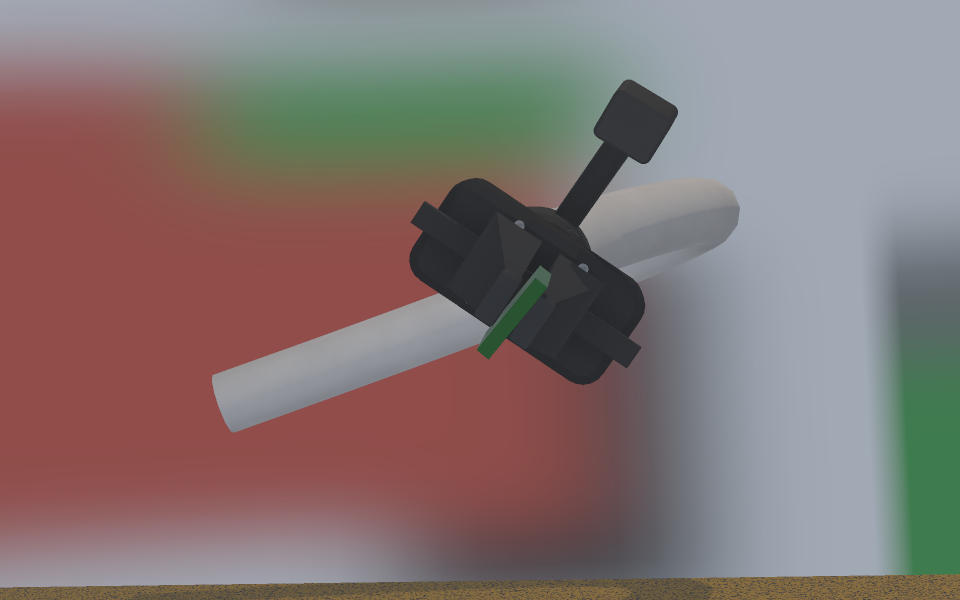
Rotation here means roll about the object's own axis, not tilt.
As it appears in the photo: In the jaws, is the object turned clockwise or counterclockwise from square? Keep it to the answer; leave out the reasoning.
clockwise
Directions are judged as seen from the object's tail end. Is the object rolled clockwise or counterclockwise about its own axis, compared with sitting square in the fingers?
counterclockwise
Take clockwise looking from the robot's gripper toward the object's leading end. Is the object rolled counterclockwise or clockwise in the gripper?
counterclockwise
